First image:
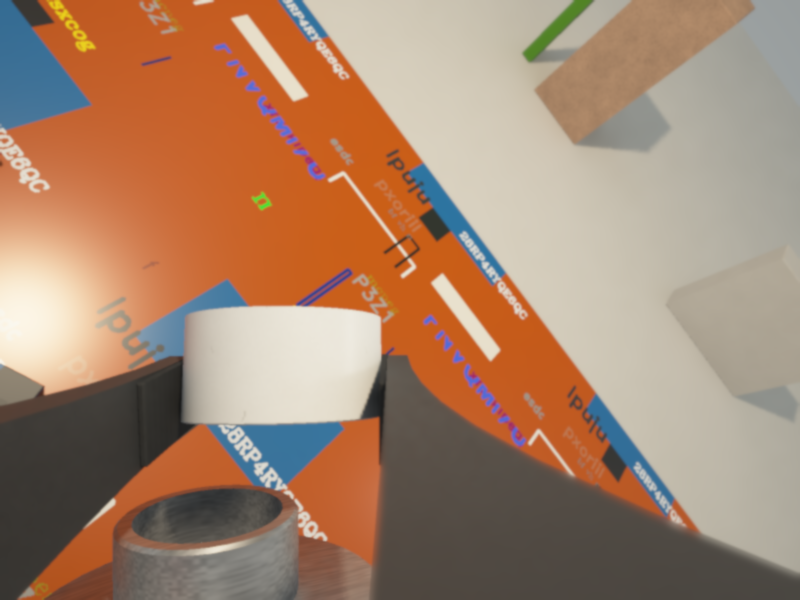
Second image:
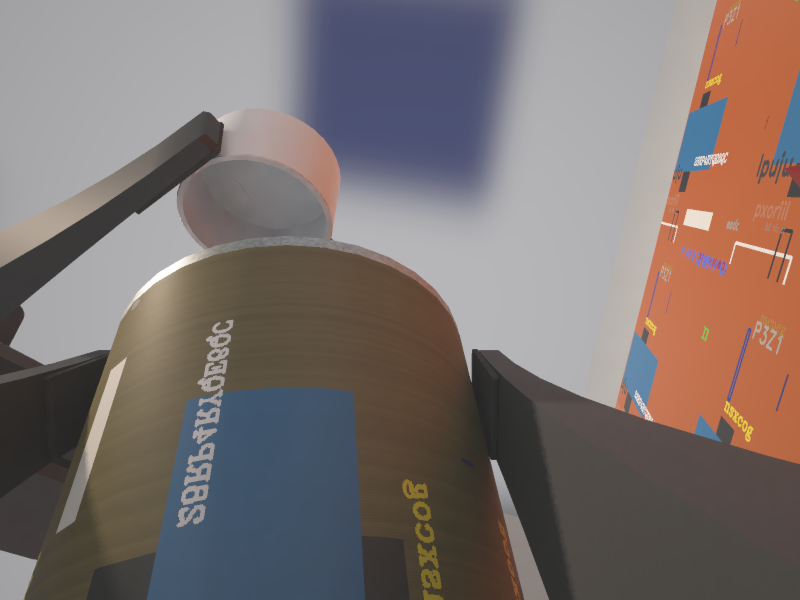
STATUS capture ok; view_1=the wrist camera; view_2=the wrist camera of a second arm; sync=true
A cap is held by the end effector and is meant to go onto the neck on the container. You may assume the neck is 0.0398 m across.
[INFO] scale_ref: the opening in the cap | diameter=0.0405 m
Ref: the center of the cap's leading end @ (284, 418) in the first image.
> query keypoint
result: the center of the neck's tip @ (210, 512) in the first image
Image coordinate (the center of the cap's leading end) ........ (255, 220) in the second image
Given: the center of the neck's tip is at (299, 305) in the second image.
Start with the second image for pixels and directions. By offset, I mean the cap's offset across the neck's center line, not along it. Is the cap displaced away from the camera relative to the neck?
No
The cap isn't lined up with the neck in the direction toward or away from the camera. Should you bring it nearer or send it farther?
Farther
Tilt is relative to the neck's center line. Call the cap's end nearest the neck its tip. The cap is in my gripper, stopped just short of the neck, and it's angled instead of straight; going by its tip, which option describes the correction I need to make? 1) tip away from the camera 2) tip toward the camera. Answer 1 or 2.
2
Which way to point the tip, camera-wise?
Toward the camera.
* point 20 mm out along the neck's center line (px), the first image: (210, 425)
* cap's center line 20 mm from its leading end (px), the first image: (286, 330)
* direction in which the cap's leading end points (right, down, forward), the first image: [0.02, 0.99, -0.15]
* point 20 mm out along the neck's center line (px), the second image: (300, 258)
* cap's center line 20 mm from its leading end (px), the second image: (268, 177)
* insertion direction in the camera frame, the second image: [0.10, 0.70, -0.71]
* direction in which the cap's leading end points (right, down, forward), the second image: [-0.03, 0.75, -0.66]
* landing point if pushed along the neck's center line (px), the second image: (248, 271)
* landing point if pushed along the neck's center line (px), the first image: (285, 515)
